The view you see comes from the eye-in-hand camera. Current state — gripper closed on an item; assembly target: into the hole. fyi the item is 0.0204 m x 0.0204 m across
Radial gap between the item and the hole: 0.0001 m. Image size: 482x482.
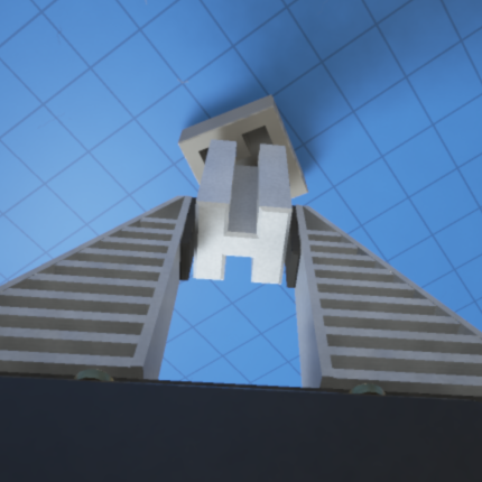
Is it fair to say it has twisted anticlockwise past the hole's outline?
No

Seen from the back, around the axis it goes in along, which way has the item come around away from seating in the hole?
Clockwise

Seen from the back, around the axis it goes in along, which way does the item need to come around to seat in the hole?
Counterclockwise

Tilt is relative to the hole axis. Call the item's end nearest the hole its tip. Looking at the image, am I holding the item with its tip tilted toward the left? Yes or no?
No

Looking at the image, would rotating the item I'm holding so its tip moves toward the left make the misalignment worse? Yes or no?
No

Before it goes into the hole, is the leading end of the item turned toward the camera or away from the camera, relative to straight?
toward

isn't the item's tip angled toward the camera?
yes

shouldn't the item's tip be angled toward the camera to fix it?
no
